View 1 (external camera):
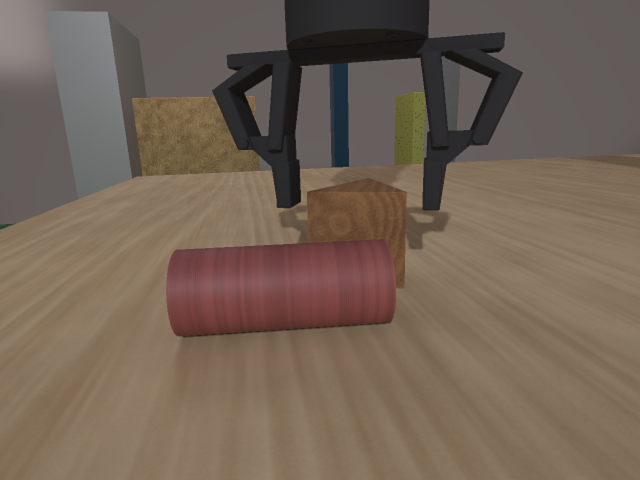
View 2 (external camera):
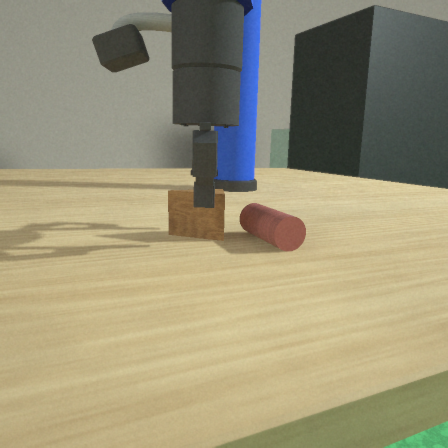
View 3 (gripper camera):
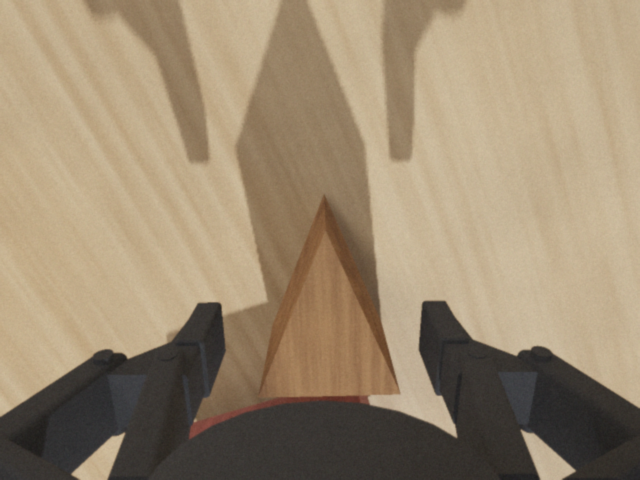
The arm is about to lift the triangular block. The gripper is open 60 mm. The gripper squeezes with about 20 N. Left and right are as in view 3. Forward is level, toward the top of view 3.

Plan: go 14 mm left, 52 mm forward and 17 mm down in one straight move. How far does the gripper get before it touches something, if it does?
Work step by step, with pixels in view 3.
Path of the gripper's tip: (321, 326) to (275, 149)
Height above the table: 33 mm to 17 mm
Nothing is in the way.
Answer: All the way
